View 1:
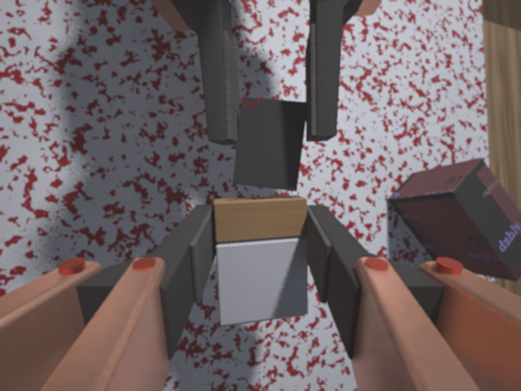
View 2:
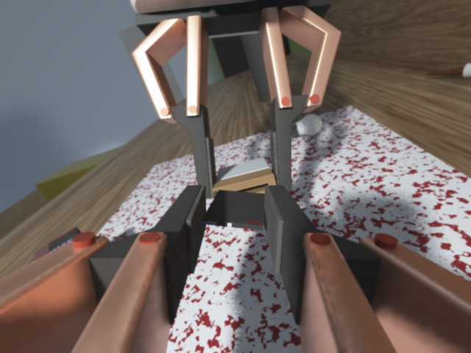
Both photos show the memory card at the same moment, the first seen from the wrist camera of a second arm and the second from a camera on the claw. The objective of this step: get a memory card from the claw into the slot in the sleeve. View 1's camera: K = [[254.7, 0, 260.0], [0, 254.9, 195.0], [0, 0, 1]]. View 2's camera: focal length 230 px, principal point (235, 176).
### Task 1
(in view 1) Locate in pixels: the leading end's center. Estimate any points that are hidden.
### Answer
(264, 187)
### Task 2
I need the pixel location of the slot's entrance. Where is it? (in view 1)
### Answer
(259, 198)
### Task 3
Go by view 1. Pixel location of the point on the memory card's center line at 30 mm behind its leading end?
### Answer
(274, 105)
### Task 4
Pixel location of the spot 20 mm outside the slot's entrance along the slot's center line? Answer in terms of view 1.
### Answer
(257, 144)
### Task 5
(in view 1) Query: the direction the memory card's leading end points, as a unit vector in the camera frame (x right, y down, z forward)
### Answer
[-0.12, 0.99, 0.07]
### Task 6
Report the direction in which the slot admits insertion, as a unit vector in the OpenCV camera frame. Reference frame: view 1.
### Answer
[0.03, 0.99, 0.11]
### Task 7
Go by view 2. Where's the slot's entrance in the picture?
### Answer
(245, 191)
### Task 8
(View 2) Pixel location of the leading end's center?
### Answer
(241, 193)
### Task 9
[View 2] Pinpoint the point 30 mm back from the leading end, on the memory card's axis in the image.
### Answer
(232, 222)
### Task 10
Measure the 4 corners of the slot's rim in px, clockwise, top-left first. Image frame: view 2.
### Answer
(221, 194), (268, 183), (269, 189), (223, 200)
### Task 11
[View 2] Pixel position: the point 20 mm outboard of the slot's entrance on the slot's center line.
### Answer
(247, 206)
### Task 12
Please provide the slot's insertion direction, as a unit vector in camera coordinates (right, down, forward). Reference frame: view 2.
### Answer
[0.00, -0.28, 0.96]
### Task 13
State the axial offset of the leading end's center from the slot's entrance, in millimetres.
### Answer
4.2 mm
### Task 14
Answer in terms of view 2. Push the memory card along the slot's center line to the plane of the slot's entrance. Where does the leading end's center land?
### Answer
(241, 190)
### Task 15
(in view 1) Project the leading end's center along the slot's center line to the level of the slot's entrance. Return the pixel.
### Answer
(264, 198)
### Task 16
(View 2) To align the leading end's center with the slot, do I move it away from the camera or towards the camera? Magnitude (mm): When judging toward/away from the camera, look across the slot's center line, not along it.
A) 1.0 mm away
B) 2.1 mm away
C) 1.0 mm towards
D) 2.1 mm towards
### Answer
A
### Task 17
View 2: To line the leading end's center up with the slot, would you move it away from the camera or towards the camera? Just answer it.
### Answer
away
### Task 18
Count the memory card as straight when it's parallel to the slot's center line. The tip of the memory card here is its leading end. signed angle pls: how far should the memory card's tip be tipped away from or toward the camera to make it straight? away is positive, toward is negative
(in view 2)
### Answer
+2°
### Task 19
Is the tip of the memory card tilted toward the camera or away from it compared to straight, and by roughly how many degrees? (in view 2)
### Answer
Toward the camera, 2°
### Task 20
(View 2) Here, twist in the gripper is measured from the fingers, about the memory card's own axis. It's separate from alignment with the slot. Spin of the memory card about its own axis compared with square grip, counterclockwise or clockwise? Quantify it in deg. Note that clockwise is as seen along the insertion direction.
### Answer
clockwise, 1°
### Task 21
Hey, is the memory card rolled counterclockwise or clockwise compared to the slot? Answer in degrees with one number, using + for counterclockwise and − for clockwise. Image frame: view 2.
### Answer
-17
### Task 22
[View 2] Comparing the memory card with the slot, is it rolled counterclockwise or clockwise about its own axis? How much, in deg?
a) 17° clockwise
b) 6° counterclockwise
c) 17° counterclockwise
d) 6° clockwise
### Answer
a
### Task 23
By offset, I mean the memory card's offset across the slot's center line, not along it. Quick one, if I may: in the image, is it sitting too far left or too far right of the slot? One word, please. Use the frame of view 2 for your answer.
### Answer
left
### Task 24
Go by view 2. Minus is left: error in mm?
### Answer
-2.1 mm
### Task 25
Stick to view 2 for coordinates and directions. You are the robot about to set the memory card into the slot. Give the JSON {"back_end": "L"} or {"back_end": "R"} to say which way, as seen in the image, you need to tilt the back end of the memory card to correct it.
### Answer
{"back_end": "R"}
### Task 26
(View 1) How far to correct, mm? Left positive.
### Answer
2.1 mm
